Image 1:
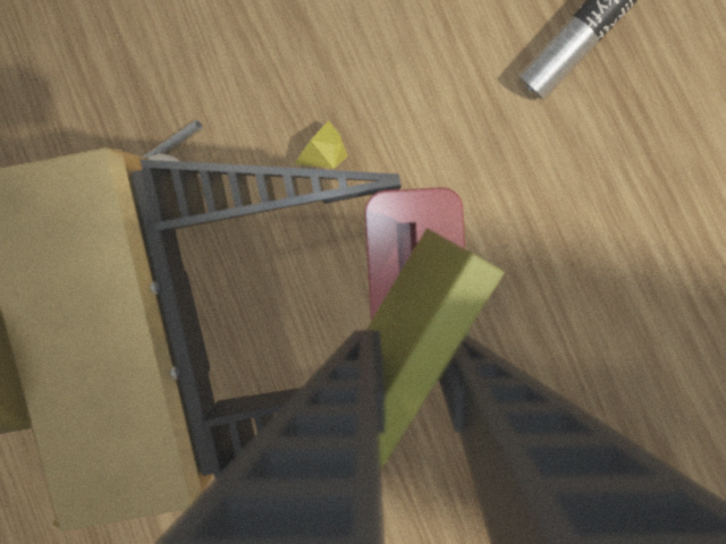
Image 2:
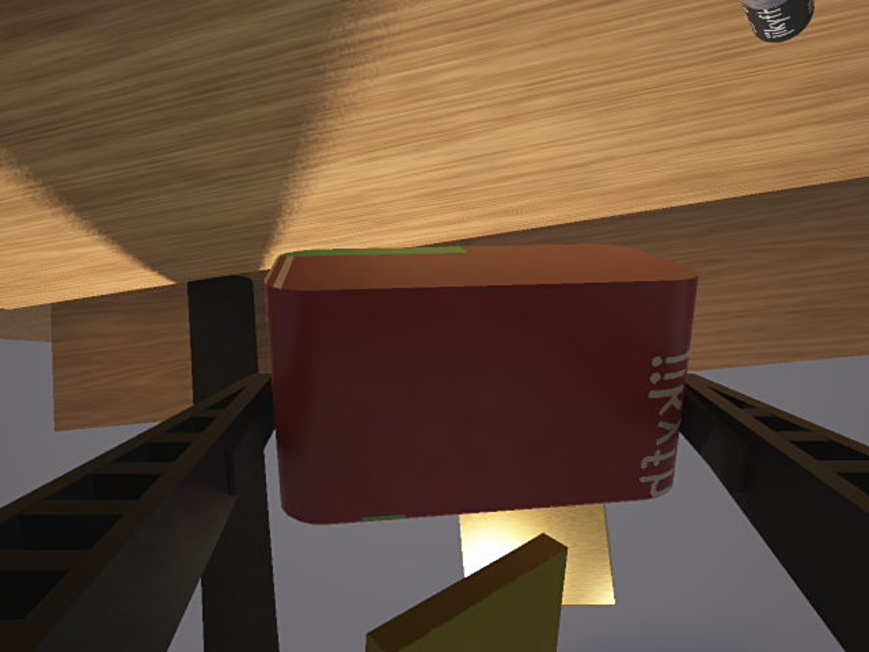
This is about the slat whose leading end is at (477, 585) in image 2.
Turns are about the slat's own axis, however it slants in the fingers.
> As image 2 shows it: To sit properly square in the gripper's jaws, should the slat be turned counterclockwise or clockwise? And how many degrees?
31 degrees clockwise
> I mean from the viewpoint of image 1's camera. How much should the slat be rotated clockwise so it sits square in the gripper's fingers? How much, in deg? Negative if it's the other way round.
-31
